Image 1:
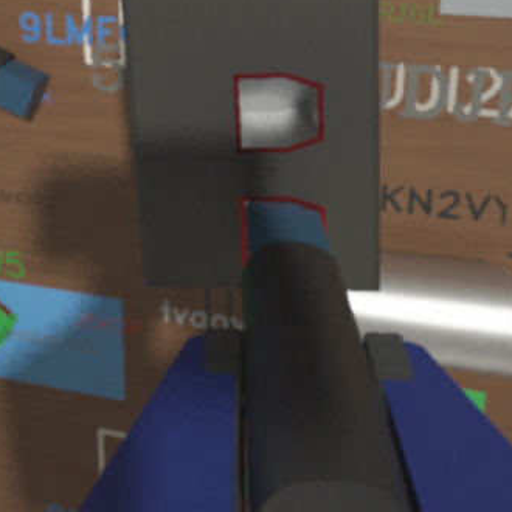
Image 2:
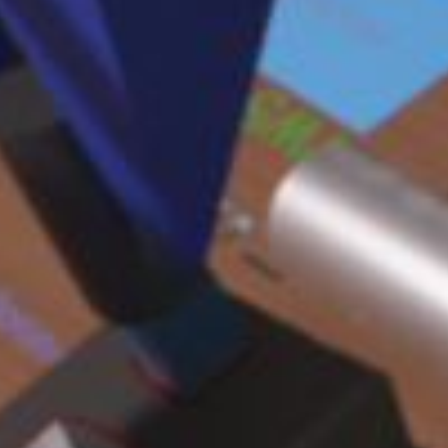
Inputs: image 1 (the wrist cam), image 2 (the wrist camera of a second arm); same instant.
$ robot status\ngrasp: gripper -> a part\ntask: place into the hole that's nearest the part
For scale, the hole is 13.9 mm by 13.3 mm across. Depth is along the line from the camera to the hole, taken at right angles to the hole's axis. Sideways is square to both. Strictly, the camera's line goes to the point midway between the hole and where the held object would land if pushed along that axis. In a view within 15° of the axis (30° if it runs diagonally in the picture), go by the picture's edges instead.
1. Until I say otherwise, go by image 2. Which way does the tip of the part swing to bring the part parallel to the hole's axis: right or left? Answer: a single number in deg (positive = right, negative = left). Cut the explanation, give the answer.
-4
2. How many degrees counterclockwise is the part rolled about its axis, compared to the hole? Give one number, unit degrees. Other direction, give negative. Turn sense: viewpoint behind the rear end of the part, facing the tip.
0
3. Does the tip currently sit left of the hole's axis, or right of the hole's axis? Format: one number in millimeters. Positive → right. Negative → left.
0
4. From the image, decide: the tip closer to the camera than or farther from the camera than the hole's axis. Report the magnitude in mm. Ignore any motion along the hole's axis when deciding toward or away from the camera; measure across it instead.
0 mm
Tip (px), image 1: (283, 235)
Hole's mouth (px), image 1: (283, 233)
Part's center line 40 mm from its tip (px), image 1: (316, 446)
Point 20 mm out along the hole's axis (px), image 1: (292, 320)
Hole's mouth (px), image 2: (188, 354)
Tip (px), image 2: (187, 351)
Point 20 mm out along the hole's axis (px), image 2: (145, 253)
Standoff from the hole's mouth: 1 mm
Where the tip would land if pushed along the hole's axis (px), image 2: (188, 354)
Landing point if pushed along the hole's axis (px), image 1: (282, 233)
